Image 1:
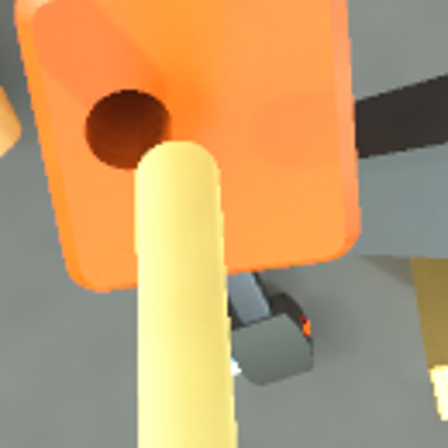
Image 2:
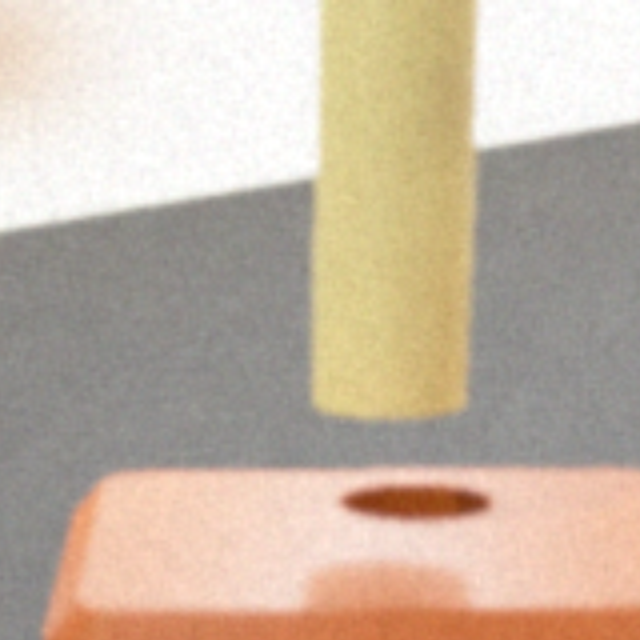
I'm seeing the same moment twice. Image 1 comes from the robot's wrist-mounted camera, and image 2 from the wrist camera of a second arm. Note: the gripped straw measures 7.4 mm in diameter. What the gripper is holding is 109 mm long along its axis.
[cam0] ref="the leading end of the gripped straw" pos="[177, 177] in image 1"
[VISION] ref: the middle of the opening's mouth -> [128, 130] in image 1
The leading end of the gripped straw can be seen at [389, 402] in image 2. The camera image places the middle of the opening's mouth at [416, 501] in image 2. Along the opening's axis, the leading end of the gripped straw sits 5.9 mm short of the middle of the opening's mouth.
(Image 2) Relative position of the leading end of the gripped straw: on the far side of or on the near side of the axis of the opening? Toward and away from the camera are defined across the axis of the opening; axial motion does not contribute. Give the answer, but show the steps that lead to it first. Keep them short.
Image 2: tip at [389, 402], opening at [416, 501]
Image 1: tip at [177, 177], opening at [128, 130]
Let g be the gap along the axis, d the offset away from image 2's camera, and s the offset to the right in image 2
s ≈ -1.5 mm
In image 2 it looks 4.7 mm out along the axis: 0.97 g + 0.24 d = 4.7
In image 1 it looks 4.3 mm across the axis (right is positive): -1.0 d - 0.06 s = 4.3
Solving: g = 5.9 mm, d = -4.2 mm
=> near side
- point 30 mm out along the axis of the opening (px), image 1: [130, 332]
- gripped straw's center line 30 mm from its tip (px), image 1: [185, 390]
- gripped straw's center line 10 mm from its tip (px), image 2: [394, 185]
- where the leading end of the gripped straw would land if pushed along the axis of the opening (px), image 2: [386, 522]
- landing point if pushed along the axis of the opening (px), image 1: [176, 141]

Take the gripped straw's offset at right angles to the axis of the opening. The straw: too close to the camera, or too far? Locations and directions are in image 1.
Too far

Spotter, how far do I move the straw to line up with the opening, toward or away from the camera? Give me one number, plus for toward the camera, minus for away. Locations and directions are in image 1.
+1.3 mm
